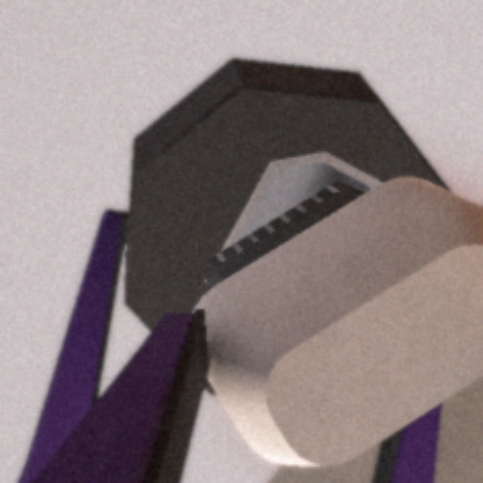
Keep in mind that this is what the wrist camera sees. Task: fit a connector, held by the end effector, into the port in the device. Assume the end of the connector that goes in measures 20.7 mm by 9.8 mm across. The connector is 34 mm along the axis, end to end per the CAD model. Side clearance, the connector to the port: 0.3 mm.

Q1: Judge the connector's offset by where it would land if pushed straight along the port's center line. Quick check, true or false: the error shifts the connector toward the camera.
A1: True
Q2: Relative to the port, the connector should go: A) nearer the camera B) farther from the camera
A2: B
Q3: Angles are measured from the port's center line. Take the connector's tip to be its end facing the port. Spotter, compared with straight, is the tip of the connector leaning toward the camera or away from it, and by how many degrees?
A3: Away from the camera, 5°
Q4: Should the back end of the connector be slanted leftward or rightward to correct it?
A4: It should be slanted leftward.
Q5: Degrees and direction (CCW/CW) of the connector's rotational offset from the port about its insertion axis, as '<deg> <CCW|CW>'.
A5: 32 CW
